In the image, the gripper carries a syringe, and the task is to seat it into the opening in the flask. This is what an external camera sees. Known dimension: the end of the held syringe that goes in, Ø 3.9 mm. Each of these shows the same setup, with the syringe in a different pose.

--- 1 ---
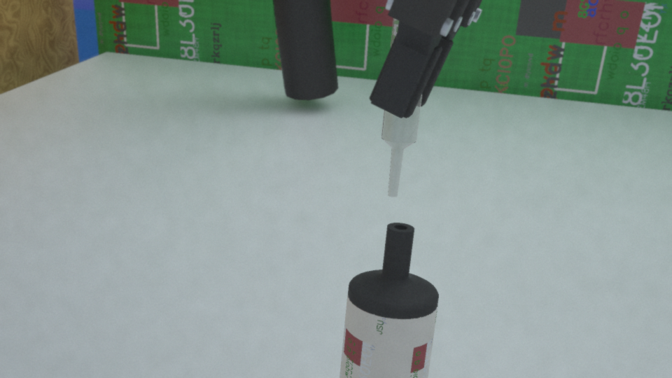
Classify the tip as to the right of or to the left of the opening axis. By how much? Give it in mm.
Left, 3.9 mm
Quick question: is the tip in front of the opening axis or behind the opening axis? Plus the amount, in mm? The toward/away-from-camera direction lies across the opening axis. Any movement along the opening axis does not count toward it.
Behind, 2.1 mm
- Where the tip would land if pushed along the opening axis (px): (389, 223)

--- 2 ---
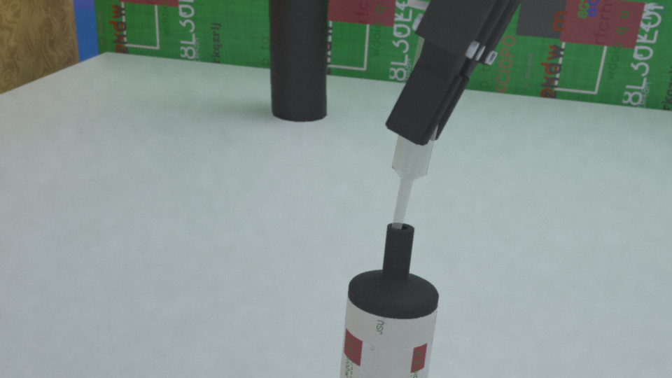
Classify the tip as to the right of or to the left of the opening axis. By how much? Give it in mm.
Left, 1.4 mm
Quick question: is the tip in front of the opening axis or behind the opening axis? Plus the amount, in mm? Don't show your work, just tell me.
In front, 5.0 mm
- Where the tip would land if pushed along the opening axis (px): (396, 231)

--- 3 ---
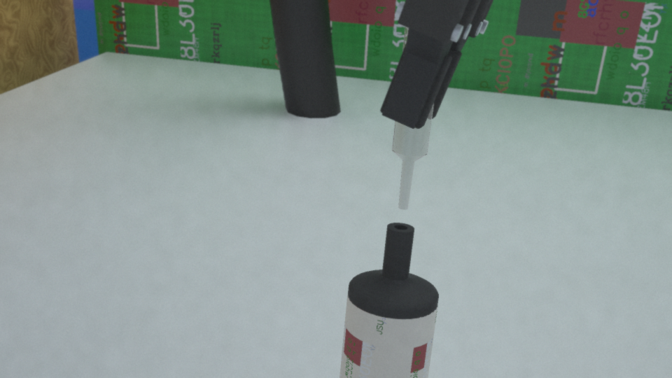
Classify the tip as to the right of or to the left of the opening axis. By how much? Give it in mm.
0.0 mm
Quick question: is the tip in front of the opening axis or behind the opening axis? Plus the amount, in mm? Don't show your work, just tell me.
0.0 mm
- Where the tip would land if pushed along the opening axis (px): (400, 227)

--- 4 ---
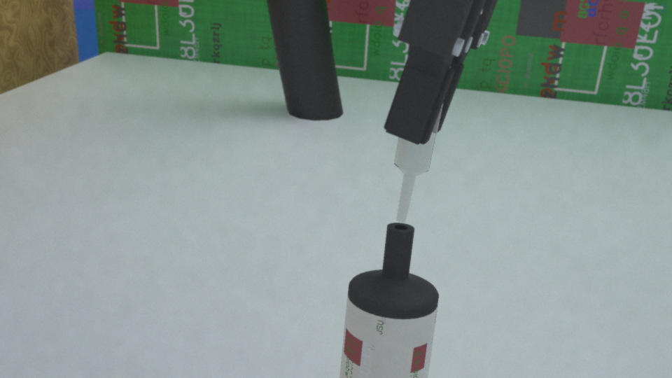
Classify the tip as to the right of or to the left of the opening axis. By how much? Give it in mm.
Left, 0.2 mm
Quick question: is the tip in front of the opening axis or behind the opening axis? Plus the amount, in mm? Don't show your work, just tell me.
In front, 1.0 mm
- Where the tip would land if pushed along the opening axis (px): (400, 228)

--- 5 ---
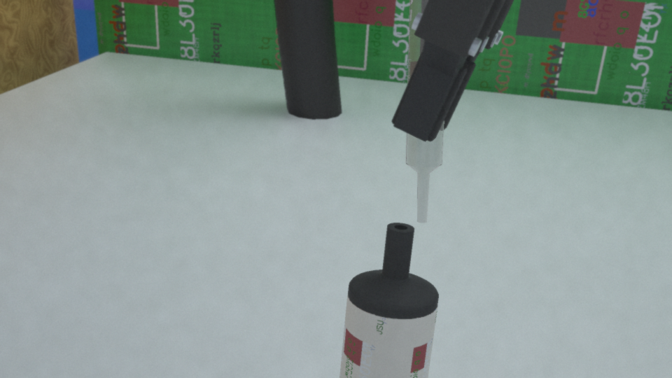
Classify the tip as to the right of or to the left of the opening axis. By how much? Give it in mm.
Right, 6.5 mm
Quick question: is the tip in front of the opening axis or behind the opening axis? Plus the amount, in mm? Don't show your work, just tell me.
In front, 5.5 mm
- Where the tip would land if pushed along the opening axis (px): (420, 235)

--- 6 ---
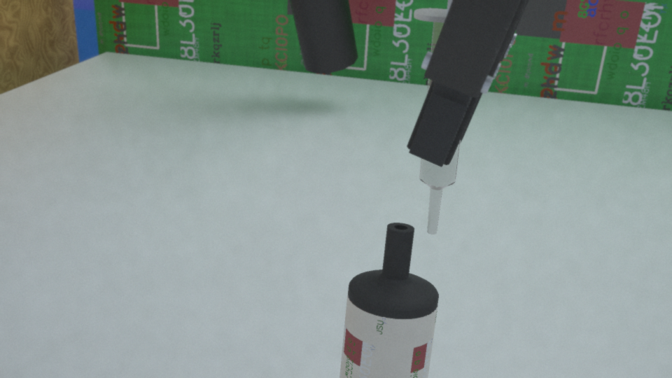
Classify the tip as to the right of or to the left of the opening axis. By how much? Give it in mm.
Right, 10.2 mm
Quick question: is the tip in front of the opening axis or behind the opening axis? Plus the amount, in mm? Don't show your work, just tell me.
In front, 1.9 mm
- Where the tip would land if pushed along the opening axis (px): (431, 233)
